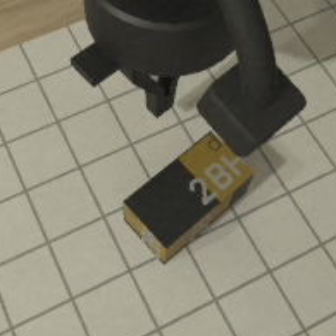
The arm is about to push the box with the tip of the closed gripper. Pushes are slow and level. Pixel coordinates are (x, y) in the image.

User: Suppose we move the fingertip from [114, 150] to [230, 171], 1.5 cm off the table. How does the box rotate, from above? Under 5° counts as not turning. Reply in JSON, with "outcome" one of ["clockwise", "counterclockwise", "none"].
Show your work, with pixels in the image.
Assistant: In the image, it goes mostly right.
The center of mass is at [187, 197].
The push's line passes above the center of mass.
Pushing right, above the center of mass, turns it clockwise.
Answer: {"outcome": "clockwise"}
